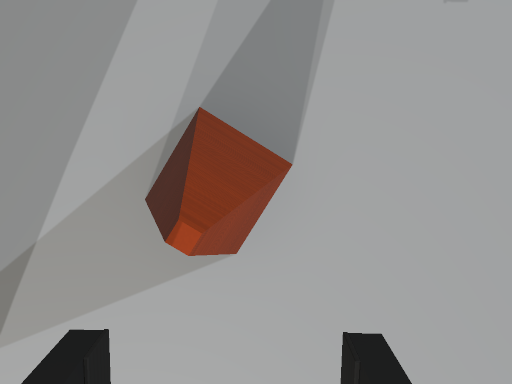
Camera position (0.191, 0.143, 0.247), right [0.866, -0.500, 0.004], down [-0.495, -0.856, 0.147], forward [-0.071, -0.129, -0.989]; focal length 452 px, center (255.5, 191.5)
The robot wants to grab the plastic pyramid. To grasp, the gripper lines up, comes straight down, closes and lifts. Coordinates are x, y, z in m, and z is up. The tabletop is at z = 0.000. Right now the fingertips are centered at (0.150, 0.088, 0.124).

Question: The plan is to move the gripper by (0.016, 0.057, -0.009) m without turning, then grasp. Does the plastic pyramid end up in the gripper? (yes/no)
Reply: no
